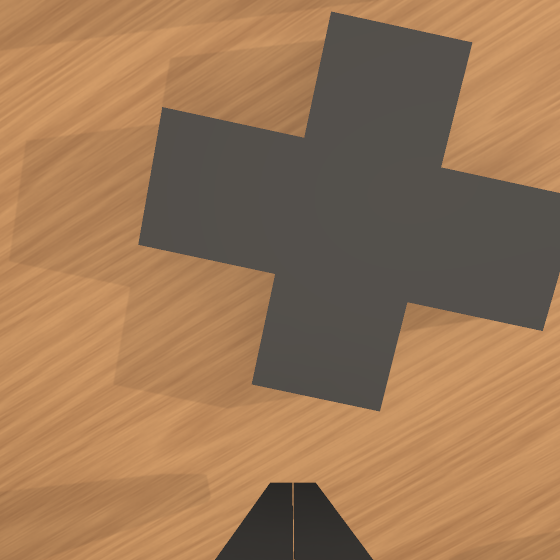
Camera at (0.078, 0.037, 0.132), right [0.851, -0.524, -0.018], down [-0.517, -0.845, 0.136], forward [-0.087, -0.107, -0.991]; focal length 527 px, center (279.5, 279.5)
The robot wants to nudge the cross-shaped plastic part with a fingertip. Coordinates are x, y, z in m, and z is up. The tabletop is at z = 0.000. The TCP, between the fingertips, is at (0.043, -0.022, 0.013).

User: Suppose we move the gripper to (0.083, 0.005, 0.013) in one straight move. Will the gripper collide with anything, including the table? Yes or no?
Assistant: Yes

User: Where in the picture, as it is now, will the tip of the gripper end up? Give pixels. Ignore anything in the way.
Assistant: (384, 317)
